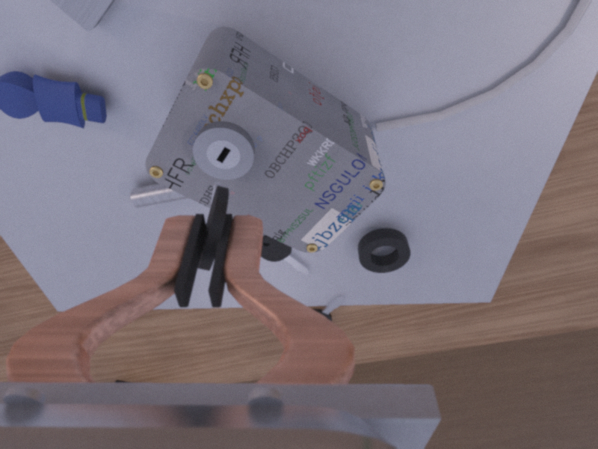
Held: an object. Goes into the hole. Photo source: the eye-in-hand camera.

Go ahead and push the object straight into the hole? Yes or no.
No. Tilt the object's back end 3° left and 18° away from the camera, pivoting on its leading end. Roll it 14° clockwise, as seen from its back end. Shift the object 1.6 mm away from the camera. Then push it straight in.
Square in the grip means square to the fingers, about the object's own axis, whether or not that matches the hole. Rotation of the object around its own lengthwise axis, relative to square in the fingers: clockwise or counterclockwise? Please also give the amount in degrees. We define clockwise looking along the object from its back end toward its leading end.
Clockwise, 19°
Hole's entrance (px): [223, 155]
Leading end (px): [217, 184]
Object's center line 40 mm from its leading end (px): [211, 244]
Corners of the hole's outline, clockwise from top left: [224, 146], [231, 150], [222, 163], [215, 159]
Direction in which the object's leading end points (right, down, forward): [-0.14, -0.45, 0.88]
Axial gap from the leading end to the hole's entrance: 19.9 mm
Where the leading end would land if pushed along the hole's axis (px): [225, 151]
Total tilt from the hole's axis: 18°
